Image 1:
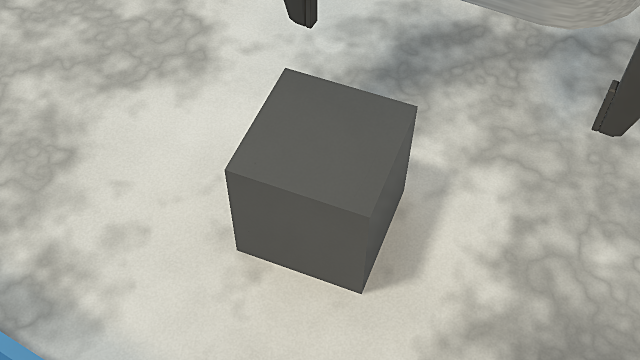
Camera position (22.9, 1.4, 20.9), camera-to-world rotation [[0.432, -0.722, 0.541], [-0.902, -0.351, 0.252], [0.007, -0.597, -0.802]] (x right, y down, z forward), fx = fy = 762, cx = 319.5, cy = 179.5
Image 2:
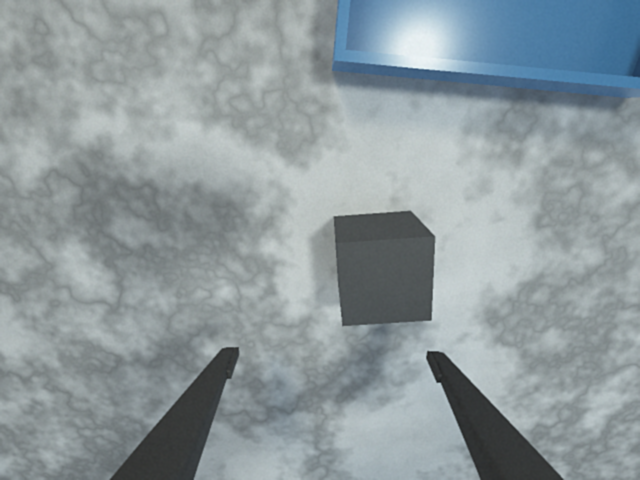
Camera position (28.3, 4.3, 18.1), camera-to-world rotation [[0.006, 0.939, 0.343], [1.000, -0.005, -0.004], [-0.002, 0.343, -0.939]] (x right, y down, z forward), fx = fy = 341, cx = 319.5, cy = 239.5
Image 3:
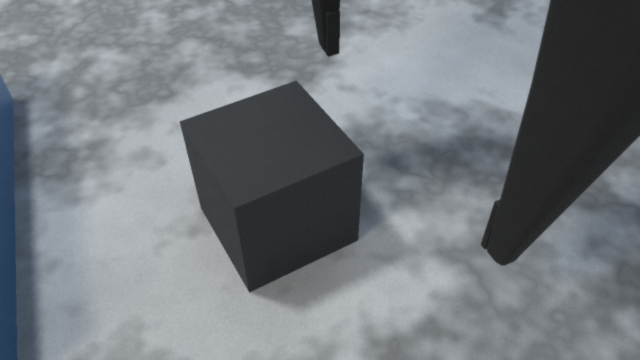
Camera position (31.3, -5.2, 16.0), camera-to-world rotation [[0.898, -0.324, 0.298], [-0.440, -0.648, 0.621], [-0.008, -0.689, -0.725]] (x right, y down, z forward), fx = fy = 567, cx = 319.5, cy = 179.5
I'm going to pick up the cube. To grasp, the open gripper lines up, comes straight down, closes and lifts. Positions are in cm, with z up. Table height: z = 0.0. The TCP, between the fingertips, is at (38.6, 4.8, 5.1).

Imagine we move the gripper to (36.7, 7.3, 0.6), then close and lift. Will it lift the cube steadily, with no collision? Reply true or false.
true

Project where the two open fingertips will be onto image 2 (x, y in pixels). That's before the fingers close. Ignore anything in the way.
(299, 271) and (451, 275)

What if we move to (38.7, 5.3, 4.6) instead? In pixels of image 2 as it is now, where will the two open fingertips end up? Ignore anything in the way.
(252, 346) and (433, 349)

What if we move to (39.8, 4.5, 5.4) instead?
(233, 375) and (418, 379)

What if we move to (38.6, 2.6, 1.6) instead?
(214, 309) and (369, 312)

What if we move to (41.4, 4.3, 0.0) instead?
(253, 335) and (390, 337)

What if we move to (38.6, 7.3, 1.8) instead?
(298, 312) and (454, 315)

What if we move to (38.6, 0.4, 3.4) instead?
(160, 328) and (329, 331)
